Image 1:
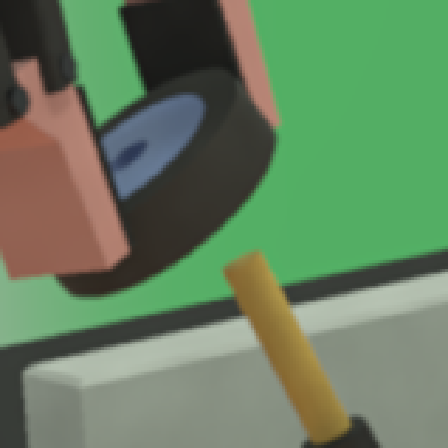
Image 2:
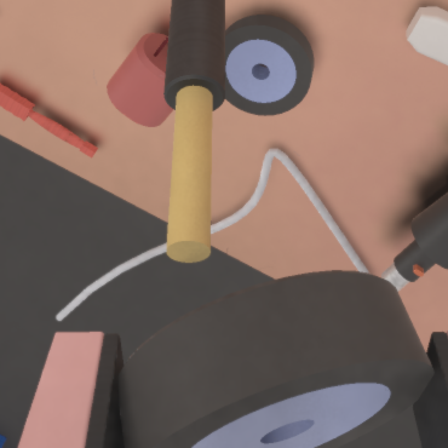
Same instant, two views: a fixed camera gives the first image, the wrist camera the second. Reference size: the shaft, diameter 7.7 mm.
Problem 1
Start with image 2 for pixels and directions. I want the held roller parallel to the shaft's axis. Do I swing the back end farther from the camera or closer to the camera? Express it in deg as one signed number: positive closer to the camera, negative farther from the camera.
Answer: 1.4
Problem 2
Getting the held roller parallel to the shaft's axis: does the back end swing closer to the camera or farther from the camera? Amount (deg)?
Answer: 1.4° closer
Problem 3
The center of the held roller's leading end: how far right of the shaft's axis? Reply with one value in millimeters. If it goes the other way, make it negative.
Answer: 12.0
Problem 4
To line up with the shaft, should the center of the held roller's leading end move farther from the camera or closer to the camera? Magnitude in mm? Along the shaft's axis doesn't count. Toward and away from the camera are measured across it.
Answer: 0.4 mm farther
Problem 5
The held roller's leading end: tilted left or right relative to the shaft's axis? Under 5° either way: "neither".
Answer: left
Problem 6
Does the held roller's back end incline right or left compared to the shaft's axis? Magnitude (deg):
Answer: 15.0° right
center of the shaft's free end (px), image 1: [241, 260]
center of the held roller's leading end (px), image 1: [170, 210]
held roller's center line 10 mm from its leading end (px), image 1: [136, 167]
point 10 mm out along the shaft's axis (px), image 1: [215, 211]
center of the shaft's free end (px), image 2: [188, 251]
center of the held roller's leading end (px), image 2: [261, 343]
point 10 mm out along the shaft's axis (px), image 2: [186, 309]
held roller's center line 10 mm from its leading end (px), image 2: [282, 412]
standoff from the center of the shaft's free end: 15.4 mm
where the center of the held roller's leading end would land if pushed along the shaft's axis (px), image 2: [257, 250]
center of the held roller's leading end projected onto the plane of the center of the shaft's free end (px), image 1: [211, 288]
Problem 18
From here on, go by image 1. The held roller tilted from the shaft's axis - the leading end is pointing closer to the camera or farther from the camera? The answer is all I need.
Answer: farther
